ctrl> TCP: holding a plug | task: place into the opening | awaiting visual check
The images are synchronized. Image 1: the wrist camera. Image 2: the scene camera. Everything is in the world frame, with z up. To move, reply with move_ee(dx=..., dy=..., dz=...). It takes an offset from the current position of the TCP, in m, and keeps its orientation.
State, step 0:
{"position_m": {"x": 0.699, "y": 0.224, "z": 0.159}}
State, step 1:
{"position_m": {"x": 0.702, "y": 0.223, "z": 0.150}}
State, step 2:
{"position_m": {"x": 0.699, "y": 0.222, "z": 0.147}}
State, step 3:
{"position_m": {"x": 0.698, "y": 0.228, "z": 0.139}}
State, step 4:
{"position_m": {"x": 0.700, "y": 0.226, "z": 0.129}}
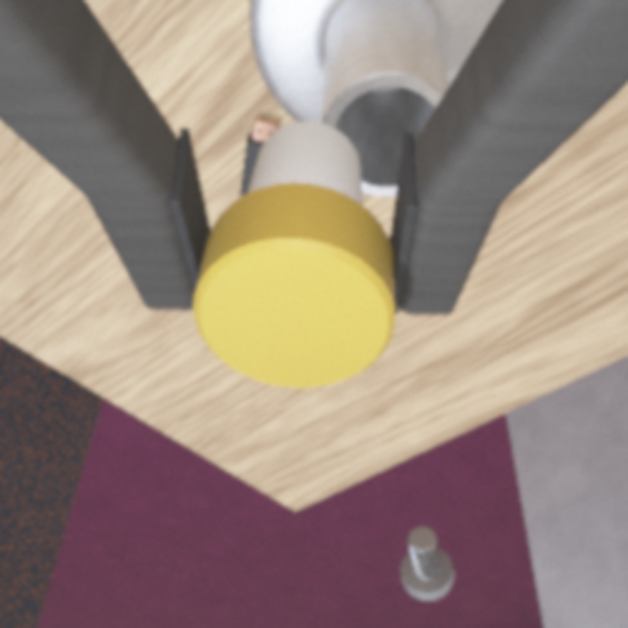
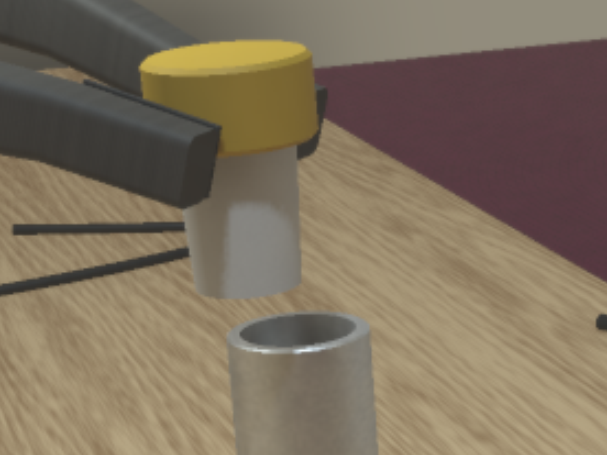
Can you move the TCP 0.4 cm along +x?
move_ee(dx=0.004, dy=0.000, dz=0.000)
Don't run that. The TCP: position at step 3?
{"x": 0.698, "y": 0.228, "z": 0.139}
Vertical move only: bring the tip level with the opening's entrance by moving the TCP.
move_ee(dx=0.000, dy=0.000, dz=-0.013)
